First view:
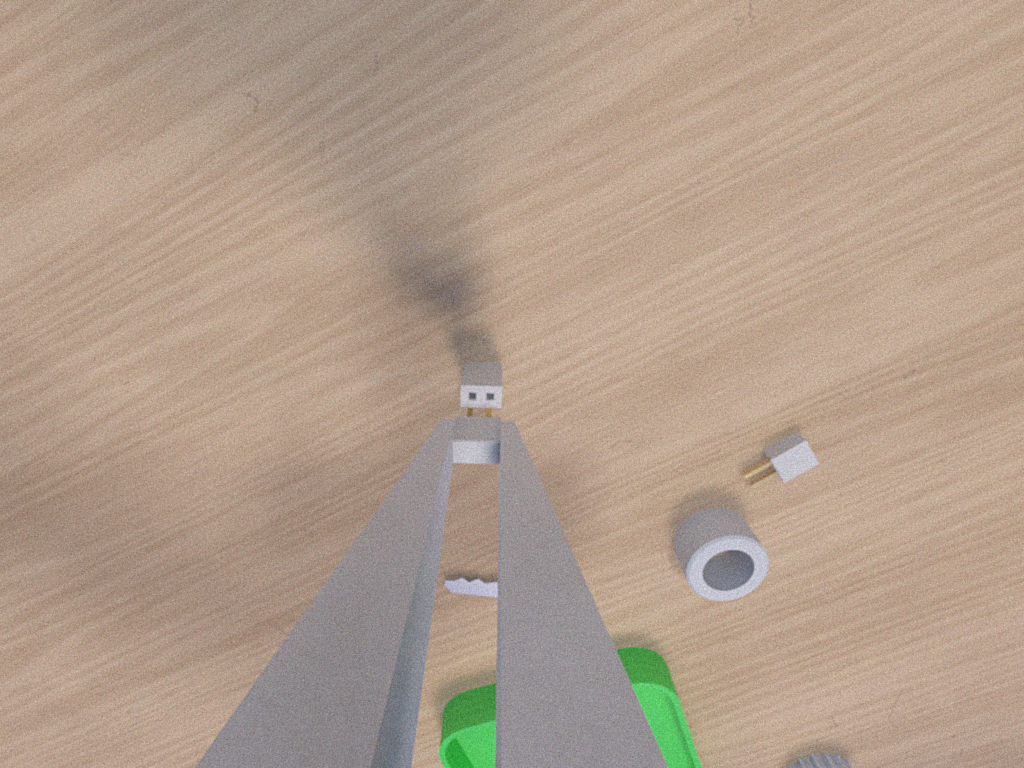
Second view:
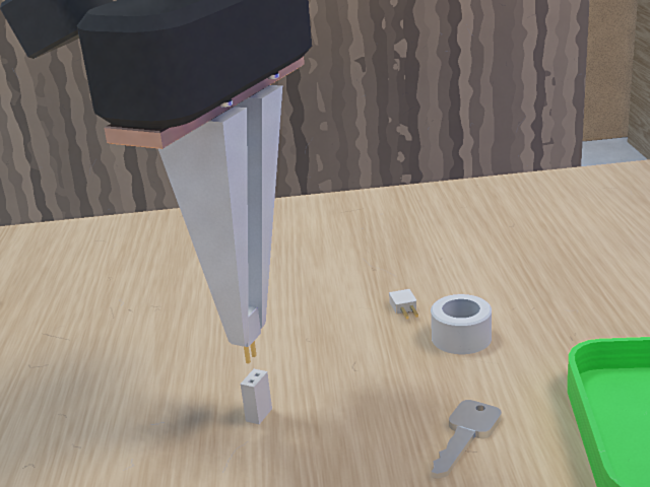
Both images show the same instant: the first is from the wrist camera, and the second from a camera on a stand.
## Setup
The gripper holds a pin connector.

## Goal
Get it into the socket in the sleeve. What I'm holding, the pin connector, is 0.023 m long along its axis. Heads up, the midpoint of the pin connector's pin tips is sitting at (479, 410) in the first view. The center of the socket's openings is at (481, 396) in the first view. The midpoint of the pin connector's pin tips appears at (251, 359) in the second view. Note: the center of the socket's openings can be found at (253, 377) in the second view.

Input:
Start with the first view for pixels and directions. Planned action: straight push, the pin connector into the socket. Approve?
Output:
Yes. It's lined up and straight, so slide it straight in.
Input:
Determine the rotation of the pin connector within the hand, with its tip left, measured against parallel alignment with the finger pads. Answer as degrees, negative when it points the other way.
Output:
0
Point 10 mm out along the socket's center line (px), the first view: (479, 411)
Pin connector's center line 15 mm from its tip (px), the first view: (477, 436)
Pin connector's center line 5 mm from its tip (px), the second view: (249, 349)
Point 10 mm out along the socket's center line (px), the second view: (251, 358)
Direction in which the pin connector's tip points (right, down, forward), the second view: [0.08, 0.90, 0.44]
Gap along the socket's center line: 9.3 mm
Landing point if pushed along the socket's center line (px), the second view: (253, 377)
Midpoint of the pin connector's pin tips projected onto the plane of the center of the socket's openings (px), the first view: (481, 396)
